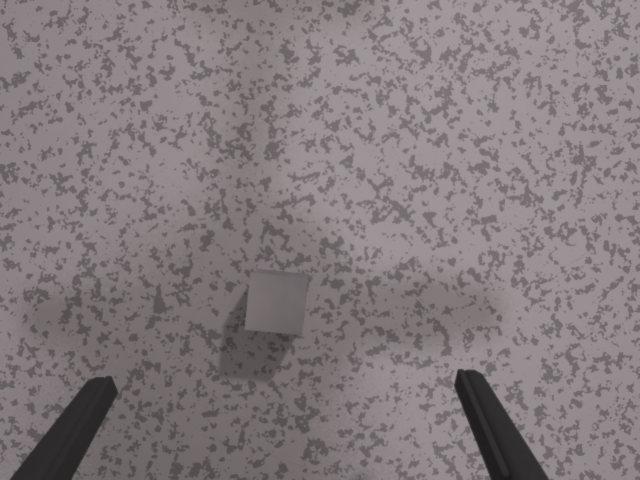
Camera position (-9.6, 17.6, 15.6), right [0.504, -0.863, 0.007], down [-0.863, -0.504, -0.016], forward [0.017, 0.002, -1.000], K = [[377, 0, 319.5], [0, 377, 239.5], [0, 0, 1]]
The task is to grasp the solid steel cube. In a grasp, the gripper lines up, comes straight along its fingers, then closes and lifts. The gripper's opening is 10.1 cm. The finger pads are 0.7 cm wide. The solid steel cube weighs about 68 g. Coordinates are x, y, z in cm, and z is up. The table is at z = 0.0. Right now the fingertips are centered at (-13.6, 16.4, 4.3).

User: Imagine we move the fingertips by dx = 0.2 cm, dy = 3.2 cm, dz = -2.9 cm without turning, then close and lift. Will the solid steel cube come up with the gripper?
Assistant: Yes.

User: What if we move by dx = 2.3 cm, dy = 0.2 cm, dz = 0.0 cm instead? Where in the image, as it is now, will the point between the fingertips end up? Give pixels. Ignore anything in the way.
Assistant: (320, 308)

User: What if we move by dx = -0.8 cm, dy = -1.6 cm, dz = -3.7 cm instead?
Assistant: (318, 383)

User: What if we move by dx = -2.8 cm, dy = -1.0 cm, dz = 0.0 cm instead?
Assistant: (267, 477)

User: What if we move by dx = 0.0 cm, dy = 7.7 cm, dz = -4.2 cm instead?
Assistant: (131, 248)

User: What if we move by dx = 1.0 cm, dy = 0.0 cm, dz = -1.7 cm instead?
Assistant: (304, 337)

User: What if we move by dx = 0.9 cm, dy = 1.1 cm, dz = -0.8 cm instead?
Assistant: (273, 329)
